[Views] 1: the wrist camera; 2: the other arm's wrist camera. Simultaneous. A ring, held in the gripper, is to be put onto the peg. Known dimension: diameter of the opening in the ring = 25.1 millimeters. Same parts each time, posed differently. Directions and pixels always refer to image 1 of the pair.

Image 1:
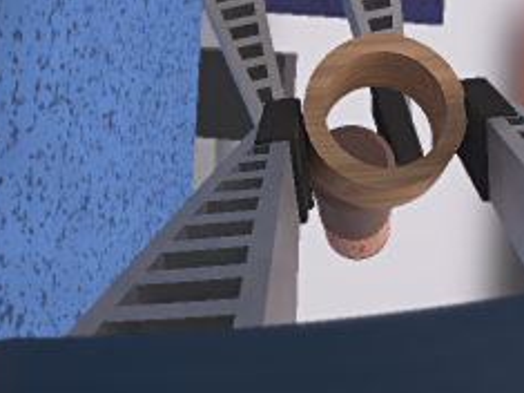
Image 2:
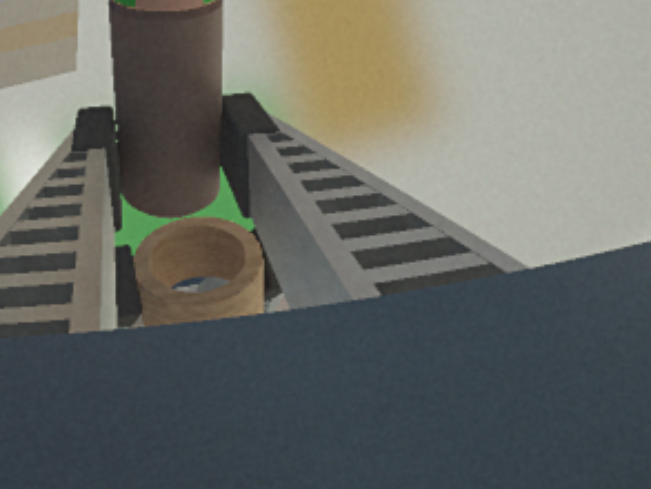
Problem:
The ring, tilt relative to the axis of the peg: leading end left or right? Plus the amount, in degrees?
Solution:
Left, 5°
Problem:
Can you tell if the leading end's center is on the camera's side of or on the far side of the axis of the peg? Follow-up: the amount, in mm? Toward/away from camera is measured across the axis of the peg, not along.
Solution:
Far side, 0.2 mm
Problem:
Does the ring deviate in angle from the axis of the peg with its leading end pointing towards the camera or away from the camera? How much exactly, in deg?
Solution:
0°
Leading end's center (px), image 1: (377, 137)
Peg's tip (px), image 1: (350, 165)
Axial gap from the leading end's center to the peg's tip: 22.3 mm

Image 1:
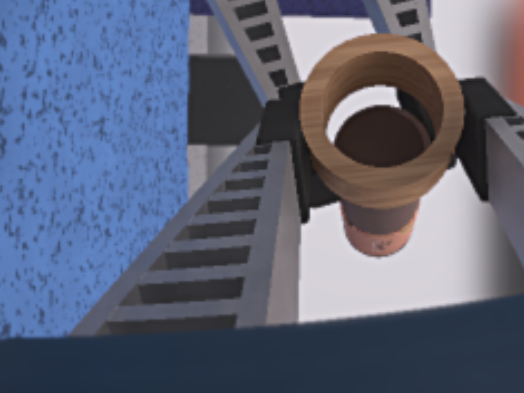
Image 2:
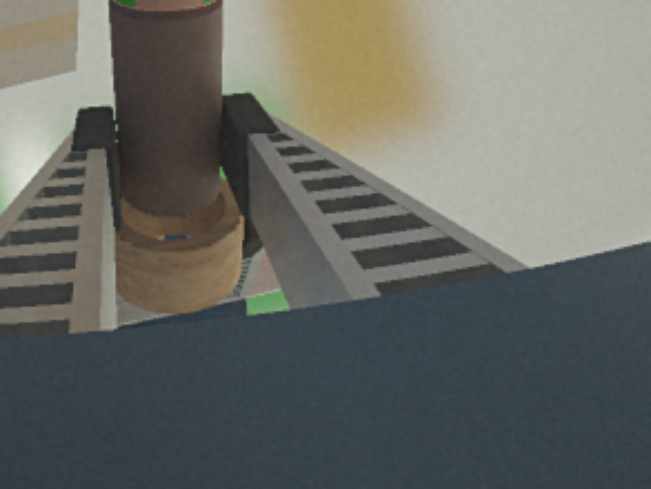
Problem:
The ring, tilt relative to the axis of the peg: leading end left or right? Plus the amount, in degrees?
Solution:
0°
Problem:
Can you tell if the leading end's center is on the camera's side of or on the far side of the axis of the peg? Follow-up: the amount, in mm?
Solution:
Far side, 2.4 mm
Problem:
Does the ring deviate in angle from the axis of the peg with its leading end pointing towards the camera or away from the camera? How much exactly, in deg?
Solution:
0°
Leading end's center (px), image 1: (380, 137)
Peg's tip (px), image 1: (382, 149)
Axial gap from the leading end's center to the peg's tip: 1.8 mm

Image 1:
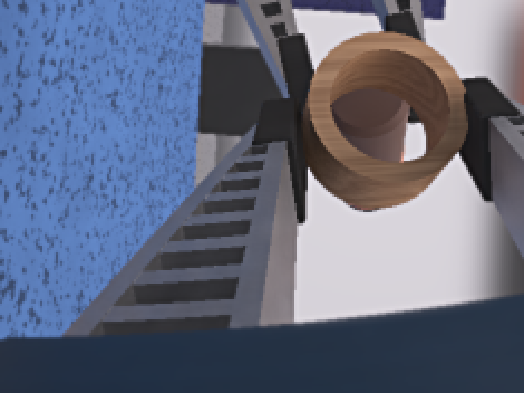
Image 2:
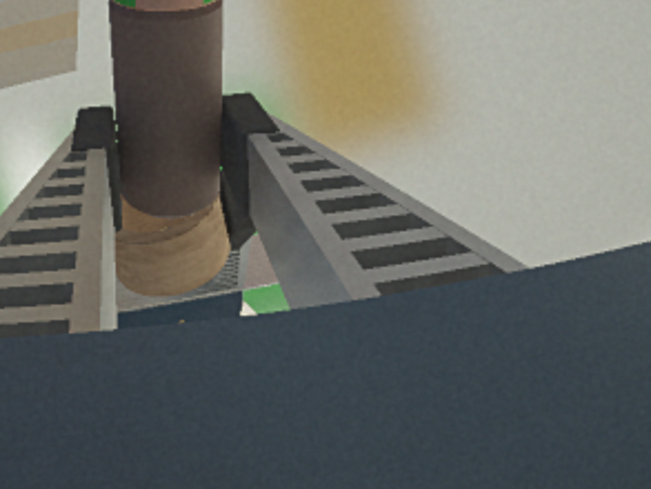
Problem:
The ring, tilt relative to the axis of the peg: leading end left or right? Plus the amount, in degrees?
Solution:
Left, 11°
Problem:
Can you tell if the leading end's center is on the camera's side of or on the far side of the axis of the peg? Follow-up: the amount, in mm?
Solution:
Camera's side, 17.1 mm
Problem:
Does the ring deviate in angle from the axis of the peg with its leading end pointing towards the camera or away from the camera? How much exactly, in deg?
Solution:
Towards, 4°
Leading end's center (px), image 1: (372, 138)
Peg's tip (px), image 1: (366, 92)
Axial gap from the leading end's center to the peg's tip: 15.1 mm

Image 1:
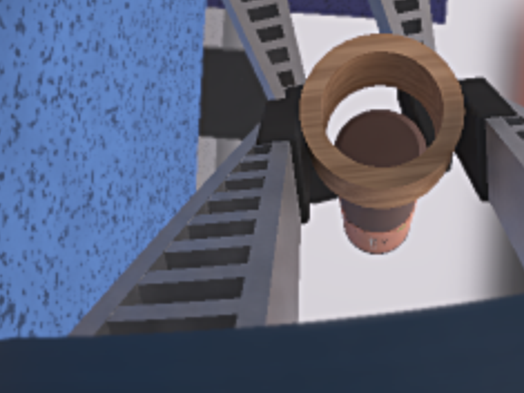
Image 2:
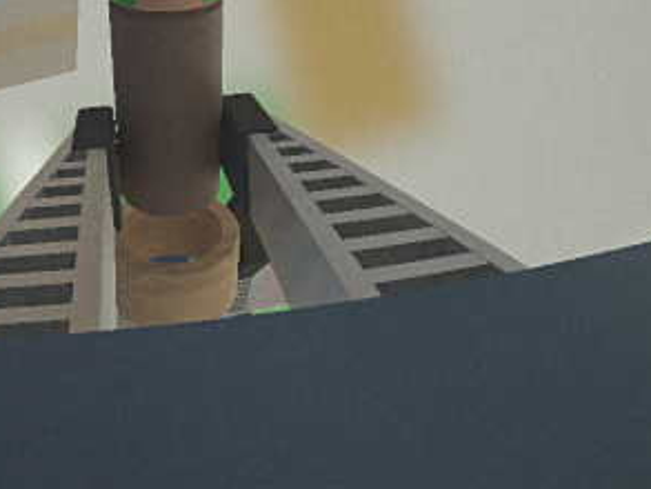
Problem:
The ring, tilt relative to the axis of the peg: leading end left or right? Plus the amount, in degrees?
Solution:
0°
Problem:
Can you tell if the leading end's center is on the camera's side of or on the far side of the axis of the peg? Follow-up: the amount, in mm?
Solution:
0.0 mm
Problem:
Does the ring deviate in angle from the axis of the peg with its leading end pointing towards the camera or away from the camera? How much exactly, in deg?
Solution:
0°
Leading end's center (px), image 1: (380, 137)
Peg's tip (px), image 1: (380, 151)
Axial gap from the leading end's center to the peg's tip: 11.1 mm
